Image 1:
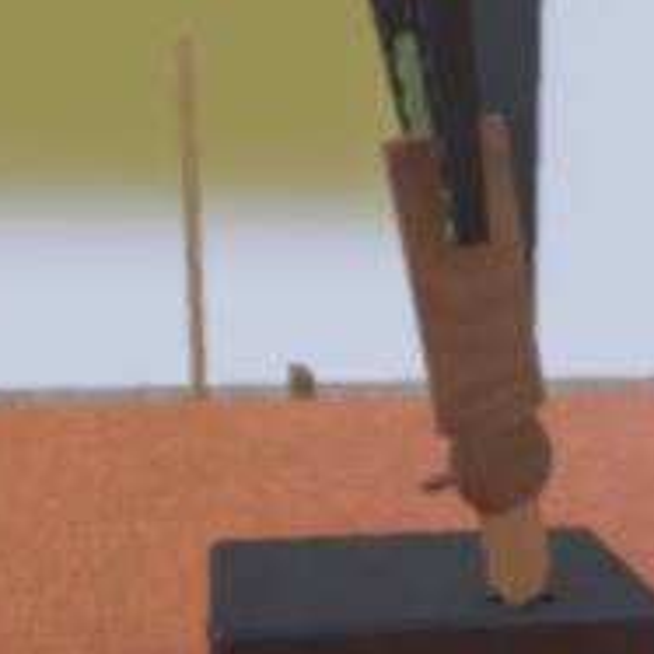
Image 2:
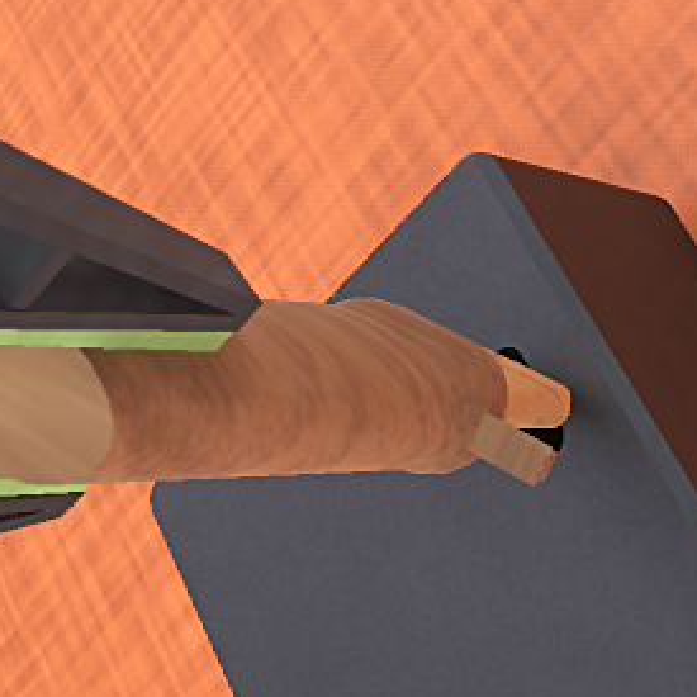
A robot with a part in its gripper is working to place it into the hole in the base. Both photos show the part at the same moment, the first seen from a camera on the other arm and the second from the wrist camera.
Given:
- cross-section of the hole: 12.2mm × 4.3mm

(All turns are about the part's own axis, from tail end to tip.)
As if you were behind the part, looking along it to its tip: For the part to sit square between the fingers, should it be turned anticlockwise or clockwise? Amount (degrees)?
24 degrees clockwise
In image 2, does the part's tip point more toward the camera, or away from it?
Away
